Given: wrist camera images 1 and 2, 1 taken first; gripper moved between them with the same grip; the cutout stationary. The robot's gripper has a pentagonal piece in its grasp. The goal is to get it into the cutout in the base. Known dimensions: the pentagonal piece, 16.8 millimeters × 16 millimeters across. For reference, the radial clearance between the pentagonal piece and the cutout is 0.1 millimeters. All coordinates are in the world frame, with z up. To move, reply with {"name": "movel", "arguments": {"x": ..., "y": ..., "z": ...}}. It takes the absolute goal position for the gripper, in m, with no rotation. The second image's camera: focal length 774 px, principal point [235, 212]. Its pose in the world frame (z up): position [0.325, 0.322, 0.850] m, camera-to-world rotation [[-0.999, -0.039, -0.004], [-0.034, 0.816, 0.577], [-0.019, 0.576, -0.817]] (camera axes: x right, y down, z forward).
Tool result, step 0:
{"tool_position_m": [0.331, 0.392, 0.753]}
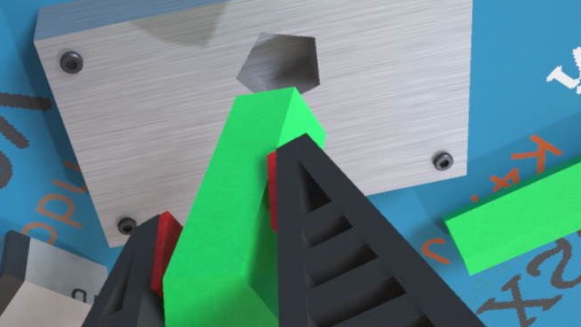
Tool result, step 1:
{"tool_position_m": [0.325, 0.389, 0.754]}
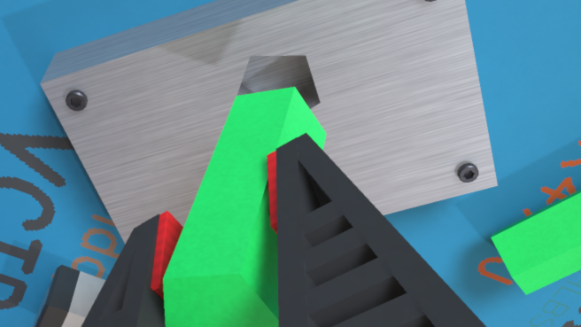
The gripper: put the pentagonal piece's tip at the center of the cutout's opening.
{"name": "movel", "arguments": {"x": 0.324, "y": 0.392, "z": 0.734}}

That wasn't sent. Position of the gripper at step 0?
[0.331, 0.392, 0.753]
